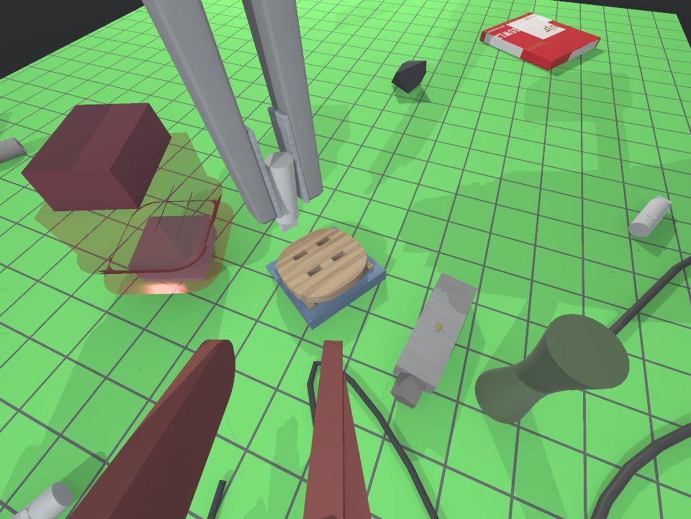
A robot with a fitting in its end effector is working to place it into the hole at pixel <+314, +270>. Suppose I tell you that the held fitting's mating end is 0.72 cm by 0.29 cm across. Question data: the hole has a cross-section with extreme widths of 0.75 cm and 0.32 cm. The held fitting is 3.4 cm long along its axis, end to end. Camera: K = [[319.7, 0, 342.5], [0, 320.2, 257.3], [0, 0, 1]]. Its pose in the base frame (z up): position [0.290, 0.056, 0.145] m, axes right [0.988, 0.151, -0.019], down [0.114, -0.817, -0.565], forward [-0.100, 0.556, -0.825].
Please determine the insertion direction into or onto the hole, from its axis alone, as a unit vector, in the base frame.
[0.12, -0.12, -0.99]

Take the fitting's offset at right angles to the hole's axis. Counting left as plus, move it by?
-5 mm

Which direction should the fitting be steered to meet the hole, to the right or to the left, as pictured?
It should be steered to the right.

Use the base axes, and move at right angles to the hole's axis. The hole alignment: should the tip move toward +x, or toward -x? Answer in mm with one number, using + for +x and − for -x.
6

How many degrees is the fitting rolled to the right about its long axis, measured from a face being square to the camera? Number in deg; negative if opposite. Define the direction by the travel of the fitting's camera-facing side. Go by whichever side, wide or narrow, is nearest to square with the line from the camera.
25

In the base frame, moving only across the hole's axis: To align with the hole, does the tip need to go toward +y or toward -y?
+y

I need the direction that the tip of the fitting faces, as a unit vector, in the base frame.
[-0.05, -0.05, -1.00]

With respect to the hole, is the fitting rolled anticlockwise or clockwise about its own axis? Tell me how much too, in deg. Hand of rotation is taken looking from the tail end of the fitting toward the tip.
0°

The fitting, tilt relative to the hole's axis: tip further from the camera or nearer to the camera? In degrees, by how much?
Further, 8°

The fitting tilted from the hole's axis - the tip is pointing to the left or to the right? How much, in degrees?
Left, 7°

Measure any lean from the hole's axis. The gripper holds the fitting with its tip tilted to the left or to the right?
The tip is tilted to the left.

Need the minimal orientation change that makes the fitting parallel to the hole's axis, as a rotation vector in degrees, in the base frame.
[-4, -10, 1]
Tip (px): [288, 226]
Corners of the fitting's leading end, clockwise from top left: [279, 228], [294, 221], [297, 225], [283, 232]
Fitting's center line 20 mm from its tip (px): [283, 191]
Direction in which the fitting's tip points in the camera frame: [-0.04, 0.60, 0.80]
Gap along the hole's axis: 30 mm
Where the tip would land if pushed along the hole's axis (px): [303, 271]
